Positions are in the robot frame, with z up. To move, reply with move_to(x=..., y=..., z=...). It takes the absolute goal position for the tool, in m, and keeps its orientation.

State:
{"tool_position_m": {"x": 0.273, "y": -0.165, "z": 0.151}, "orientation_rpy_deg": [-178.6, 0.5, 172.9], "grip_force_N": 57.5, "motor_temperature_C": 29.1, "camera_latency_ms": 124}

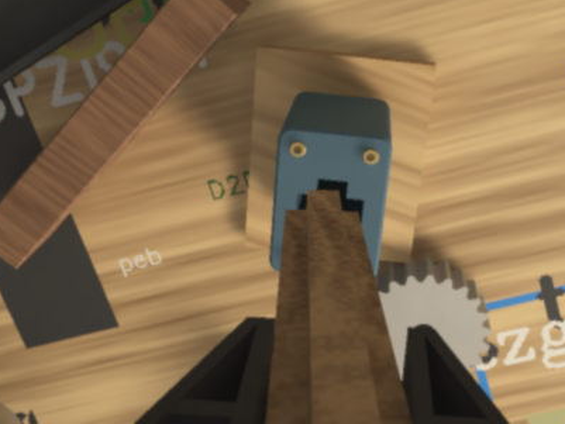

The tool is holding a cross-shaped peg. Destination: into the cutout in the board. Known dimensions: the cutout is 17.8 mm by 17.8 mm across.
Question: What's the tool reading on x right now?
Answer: 0.273 m

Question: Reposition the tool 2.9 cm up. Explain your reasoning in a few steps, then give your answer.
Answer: Now at {"x": 0.273, "y": -0.165, "z": 0.151}
Move by {"x": 0.000, "y": 0.000, "z": 0.029}
x: 0.273 + 0.000 = 0.273
y: -0.165 + 0.000 = -0.165
z: 0.151 + 0.029 = 0.180
Answer: move_to(x=0.273, y=-0.165, z=0.180)

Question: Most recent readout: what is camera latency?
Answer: 124 ms
